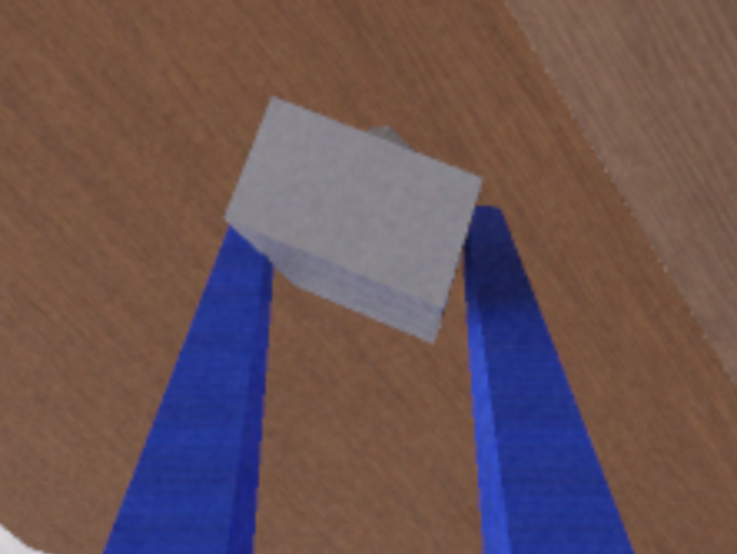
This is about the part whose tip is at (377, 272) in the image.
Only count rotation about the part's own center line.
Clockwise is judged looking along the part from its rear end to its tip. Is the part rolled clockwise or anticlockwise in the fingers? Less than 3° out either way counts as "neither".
Clockwise
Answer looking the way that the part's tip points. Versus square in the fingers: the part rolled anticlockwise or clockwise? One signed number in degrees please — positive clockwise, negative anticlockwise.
21
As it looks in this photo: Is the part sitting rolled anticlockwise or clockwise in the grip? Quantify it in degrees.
21° clockwise
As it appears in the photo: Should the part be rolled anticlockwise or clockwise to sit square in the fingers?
Anticlockwise
